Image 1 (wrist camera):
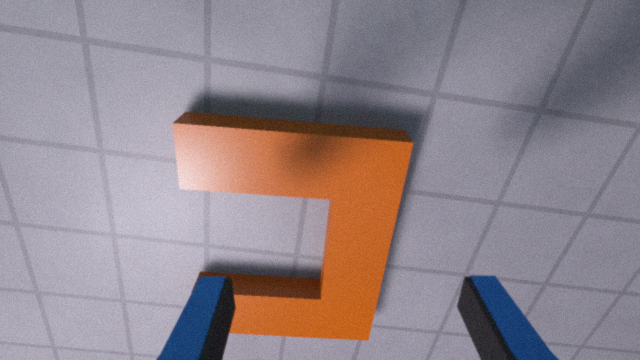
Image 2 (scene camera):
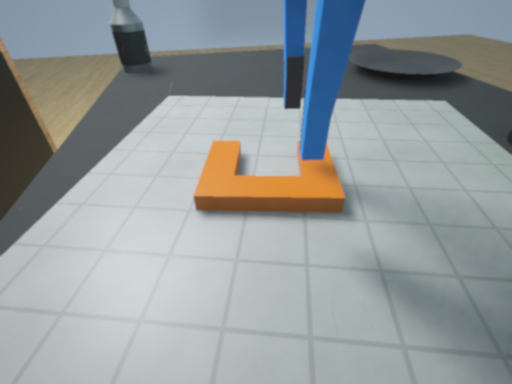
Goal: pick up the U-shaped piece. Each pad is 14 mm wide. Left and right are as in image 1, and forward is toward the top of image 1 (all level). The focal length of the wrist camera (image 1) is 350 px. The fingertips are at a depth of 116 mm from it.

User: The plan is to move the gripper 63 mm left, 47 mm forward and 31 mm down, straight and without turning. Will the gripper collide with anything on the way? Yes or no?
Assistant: No

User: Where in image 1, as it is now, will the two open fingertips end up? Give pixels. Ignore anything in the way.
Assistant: (56, 126) and (272, 126)

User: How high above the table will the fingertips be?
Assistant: 31 mm

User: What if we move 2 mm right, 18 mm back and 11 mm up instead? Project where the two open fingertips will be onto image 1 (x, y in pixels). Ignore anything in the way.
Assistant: (239, 358) and (468, 356)

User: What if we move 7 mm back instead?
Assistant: (236, 306) and (456, 305)
